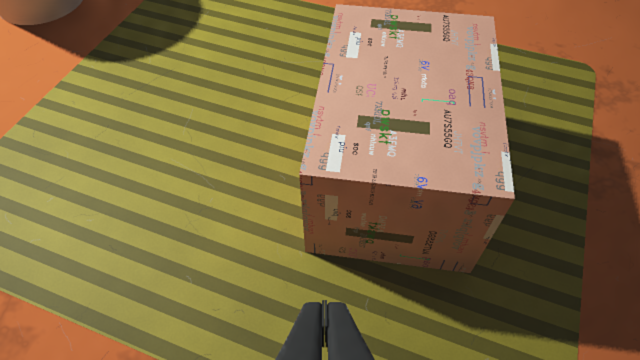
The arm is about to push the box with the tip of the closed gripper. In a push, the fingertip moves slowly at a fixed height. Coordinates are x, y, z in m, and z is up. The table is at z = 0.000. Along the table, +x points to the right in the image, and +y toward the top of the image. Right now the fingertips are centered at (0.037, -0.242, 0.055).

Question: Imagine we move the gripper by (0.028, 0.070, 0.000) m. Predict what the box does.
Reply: It slides along with almost no turn.

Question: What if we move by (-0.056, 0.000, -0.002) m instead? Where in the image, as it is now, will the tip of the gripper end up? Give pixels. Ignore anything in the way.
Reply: (154, 312)

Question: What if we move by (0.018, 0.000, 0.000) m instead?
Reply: (379, 309)

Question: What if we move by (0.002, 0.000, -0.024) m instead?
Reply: (331, 333)

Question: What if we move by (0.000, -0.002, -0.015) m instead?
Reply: (324, 332)
